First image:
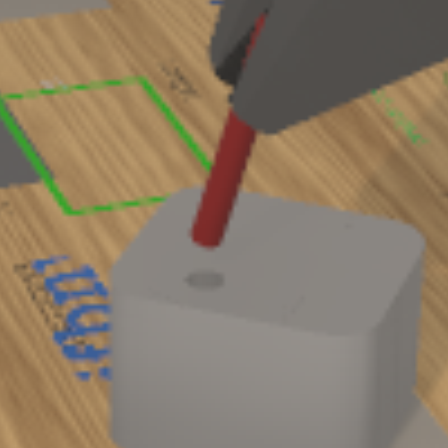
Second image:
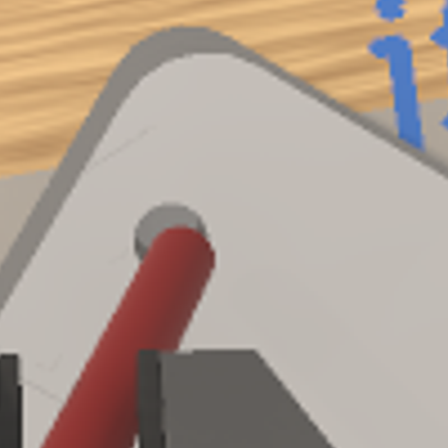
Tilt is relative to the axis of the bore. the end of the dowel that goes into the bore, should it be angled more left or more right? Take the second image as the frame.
left

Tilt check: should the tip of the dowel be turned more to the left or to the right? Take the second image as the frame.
left

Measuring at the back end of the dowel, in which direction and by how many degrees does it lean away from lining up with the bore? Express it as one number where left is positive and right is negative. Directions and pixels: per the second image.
+13°

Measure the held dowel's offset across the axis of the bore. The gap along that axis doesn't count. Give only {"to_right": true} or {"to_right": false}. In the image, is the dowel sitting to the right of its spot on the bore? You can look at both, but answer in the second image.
{"to_right": true}

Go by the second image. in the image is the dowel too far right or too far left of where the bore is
too far right

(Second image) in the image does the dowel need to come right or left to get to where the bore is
left

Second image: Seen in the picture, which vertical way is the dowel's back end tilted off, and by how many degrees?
Down, 10°
